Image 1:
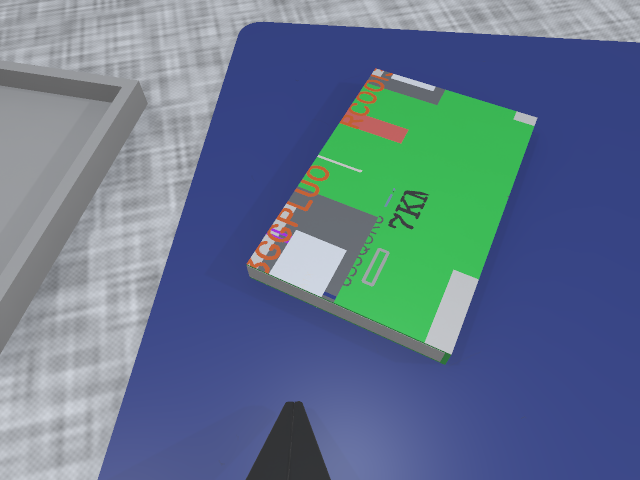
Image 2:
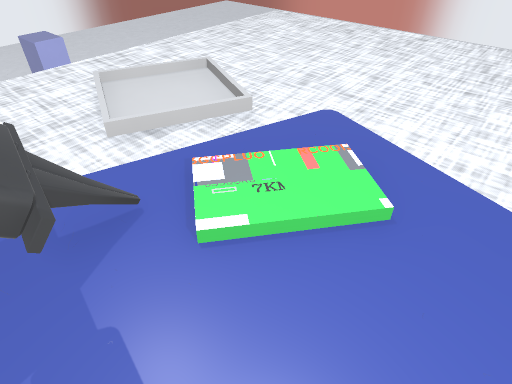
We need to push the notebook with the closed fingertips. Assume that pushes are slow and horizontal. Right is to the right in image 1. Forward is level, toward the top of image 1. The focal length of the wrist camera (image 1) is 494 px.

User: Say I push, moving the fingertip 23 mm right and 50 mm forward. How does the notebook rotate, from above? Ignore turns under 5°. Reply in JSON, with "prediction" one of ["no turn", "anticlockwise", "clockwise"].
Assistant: {"prediction": "no turn"}
